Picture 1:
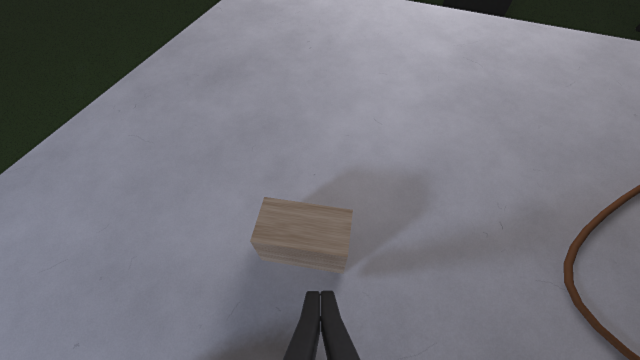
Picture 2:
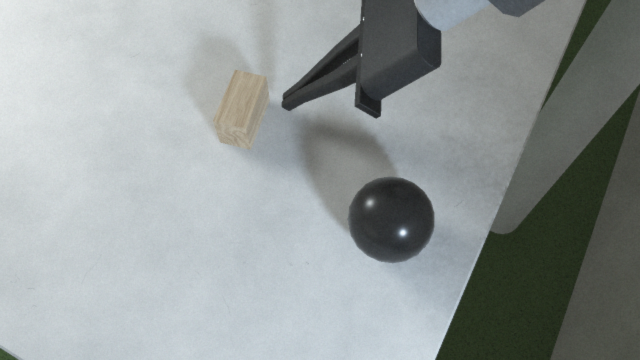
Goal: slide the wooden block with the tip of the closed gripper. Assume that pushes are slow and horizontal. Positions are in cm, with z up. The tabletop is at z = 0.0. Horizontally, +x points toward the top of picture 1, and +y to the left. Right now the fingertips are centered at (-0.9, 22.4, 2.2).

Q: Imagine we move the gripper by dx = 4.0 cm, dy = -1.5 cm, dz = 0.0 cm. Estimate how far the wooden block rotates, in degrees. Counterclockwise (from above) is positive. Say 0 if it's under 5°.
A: 40
